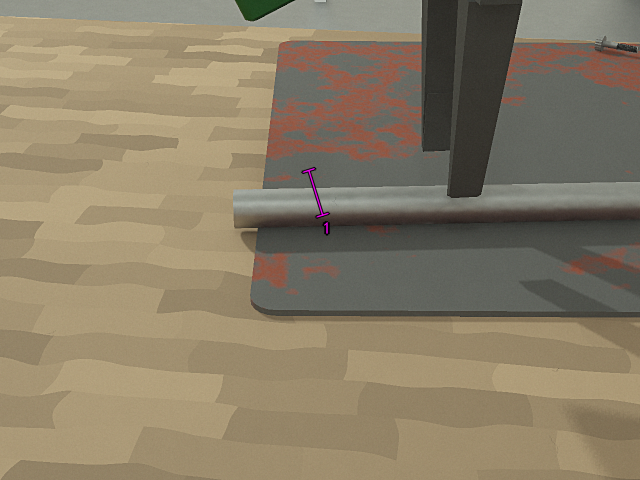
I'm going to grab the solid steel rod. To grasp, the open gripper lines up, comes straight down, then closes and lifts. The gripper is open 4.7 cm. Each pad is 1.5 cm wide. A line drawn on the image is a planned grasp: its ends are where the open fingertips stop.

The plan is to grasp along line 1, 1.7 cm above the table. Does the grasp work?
No
